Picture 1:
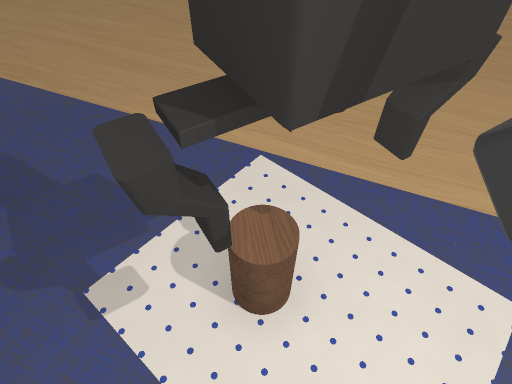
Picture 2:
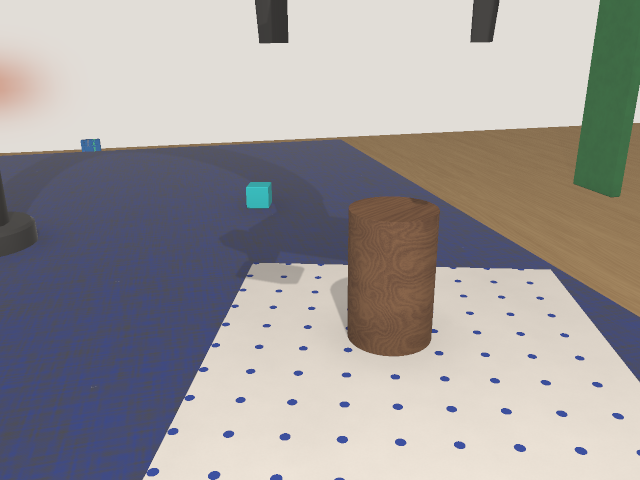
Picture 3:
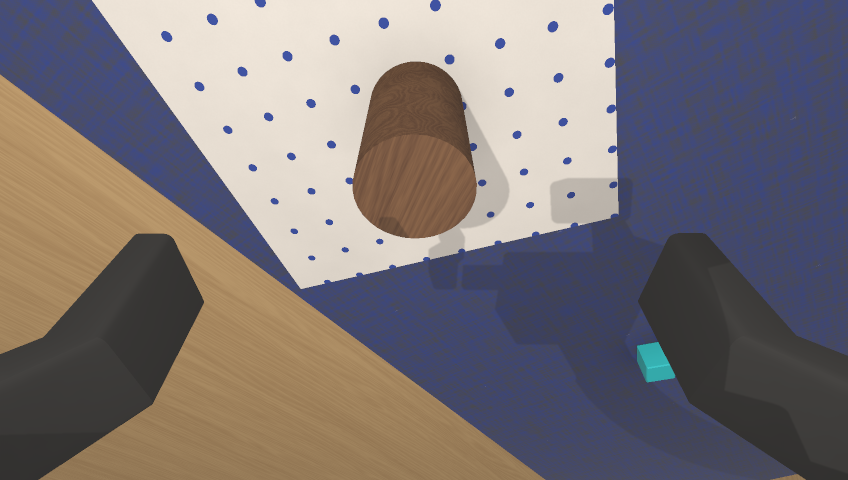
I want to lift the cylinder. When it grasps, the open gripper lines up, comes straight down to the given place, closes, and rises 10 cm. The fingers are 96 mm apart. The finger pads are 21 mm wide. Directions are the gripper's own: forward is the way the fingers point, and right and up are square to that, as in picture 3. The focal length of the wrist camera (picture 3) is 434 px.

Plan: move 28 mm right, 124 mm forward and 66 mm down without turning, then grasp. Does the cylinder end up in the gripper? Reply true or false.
false
